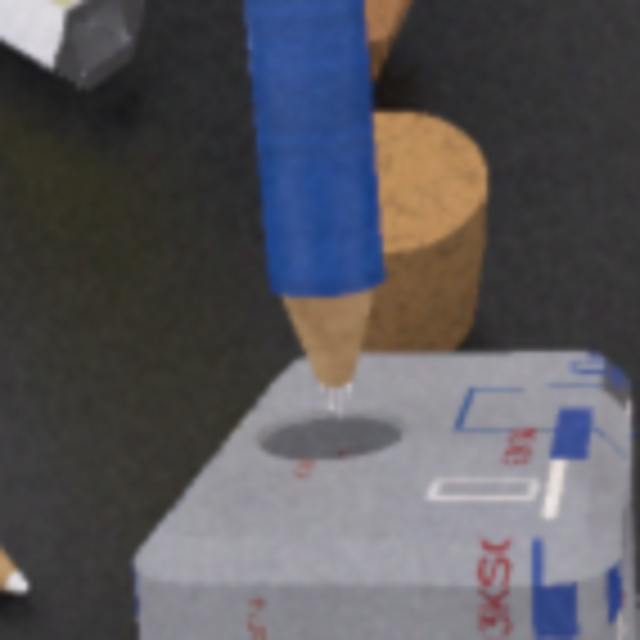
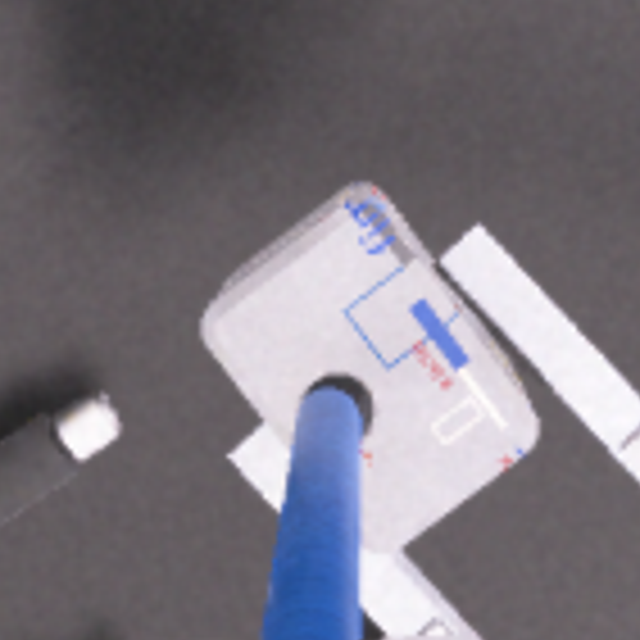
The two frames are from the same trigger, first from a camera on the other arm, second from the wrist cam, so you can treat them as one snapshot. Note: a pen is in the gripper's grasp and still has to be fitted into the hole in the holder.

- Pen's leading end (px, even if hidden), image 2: (329, 400)
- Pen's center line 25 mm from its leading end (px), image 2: (326, 441)
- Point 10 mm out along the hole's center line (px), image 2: (335, 424)
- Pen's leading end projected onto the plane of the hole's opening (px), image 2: (329, 399)
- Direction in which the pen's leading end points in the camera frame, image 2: [-0.02, -0.06, 1.00]
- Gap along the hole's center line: 1 mm
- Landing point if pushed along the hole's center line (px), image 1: (339, 424)

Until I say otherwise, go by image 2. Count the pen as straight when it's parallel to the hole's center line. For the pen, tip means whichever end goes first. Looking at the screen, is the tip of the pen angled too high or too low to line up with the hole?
Too high

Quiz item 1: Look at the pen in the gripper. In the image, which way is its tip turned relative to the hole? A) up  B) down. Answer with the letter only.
A
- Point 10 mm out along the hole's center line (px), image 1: (324, 323)
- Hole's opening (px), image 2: (337, 411)
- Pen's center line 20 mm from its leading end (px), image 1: (320, 196)
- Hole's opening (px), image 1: (331, 433)

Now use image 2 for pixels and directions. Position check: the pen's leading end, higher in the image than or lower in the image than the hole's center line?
Higher

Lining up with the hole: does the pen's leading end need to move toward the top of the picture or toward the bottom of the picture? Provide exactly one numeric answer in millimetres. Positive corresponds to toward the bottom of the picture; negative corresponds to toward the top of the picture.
2
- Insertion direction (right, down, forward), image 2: [-0.01, -0.03, 1.00]
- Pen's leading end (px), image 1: (338, 414)
